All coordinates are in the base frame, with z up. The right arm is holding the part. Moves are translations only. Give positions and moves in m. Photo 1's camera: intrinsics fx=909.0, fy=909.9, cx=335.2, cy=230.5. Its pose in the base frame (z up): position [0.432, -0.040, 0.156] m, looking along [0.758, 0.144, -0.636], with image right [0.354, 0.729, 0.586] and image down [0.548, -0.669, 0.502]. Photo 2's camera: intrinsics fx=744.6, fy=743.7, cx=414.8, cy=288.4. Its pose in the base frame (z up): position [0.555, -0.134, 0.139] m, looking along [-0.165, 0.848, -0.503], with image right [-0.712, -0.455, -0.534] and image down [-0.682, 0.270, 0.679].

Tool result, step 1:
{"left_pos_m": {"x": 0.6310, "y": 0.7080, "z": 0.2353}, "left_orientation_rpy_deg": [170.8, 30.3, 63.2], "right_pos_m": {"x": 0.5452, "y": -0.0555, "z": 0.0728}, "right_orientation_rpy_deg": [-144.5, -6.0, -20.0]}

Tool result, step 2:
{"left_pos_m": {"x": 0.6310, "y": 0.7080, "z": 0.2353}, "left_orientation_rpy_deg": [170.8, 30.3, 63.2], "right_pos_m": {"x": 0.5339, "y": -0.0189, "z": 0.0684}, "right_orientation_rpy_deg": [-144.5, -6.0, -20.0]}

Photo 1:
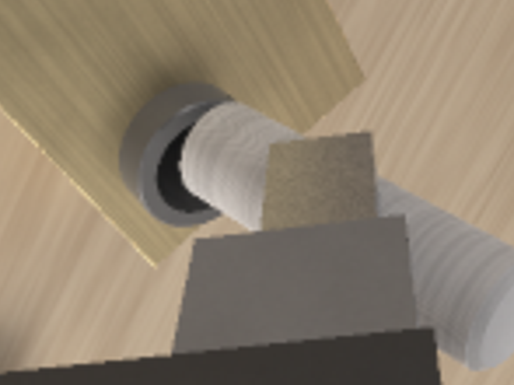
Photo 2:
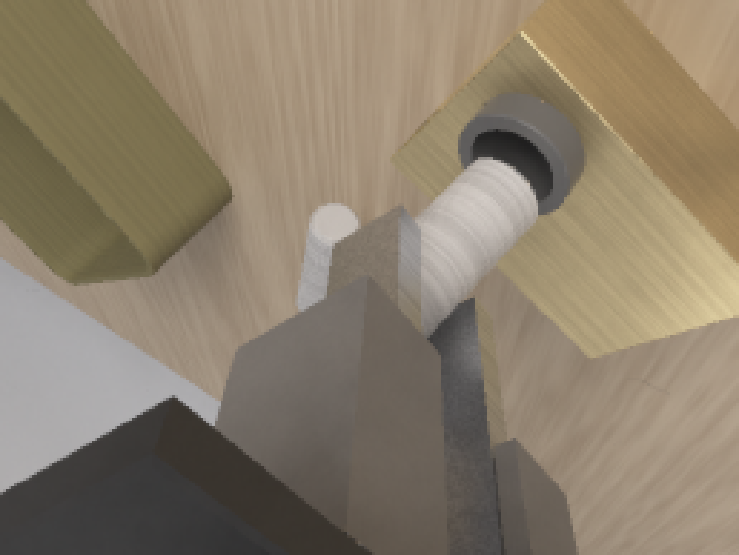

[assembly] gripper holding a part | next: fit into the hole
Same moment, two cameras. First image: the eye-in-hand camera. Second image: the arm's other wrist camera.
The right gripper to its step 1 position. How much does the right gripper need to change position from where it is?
{"x": 0.0113, "y": -0.0366, "z": 0.0044}
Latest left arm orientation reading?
[170.8, 30.3, 63.2]
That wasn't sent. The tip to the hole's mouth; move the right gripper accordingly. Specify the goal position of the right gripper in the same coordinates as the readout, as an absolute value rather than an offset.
{"x": 0.5365, "y": -0.0222, "z": 0.0670}
